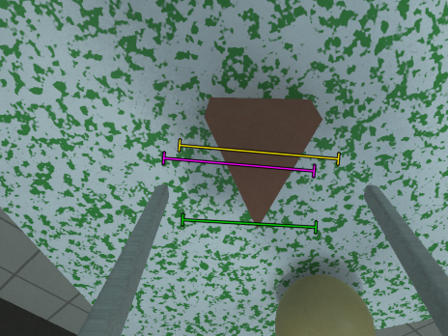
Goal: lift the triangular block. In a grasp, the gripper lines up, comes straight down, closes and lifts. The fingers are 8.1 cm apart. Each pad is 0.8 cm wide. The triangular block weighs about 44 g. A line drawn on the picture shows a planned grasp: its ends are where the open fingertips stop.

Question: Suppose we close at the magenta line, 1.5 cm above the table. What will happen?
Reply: It's held firmly, and lifts cleanly.
